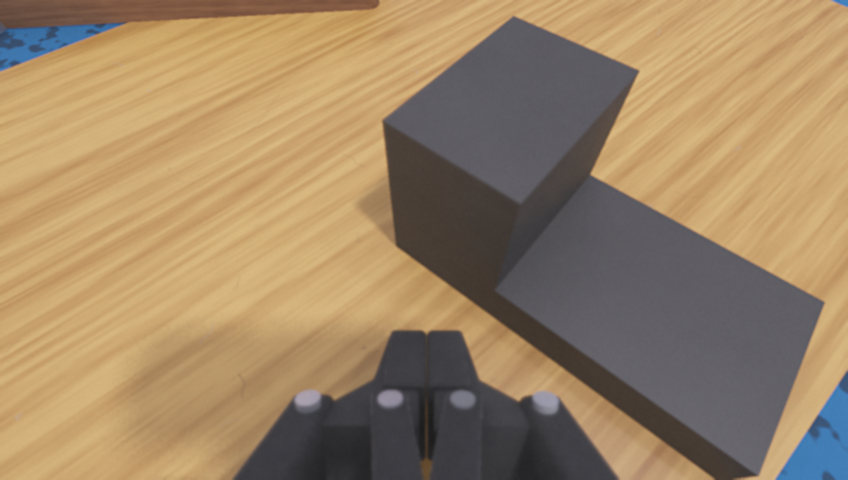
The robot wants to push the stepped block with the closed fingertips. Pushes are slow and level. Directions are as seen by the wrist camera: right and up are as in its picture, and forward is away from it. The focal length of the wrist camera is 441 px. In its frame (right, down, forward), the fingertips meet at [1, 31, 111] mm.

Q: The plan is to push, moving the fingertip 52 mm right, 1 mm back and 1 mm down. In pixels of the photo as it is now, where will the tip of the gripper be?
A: [634, 366]

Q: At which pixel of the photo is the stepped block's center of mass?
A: [551, 219]

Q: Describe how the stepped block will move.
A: It slides, and turns counterclockwise by about 15° (seen from above).
